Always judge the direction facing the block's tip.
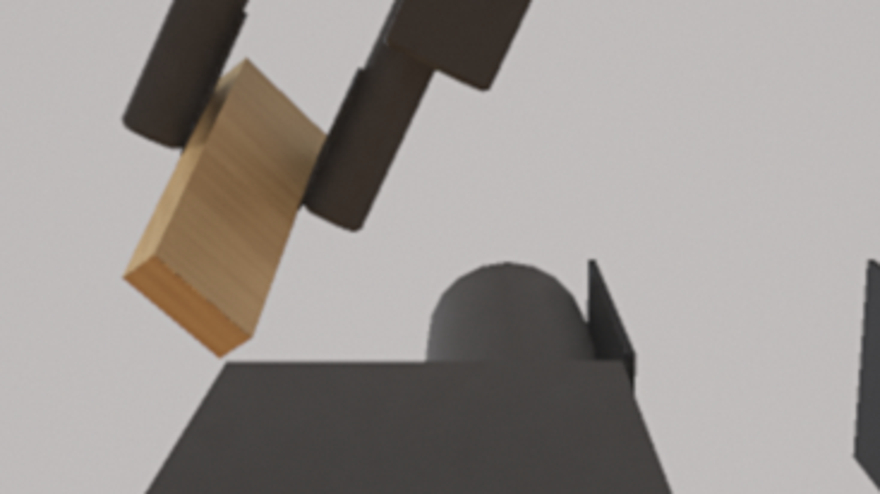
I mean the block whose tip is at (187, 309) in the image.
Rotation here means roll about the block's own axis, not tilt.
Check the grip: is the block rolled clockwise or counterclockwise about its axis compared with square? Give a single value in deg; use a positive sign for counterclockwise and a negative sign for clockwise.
-23

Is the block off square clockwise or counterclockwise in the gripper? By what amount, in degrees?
Clockwise, 23°
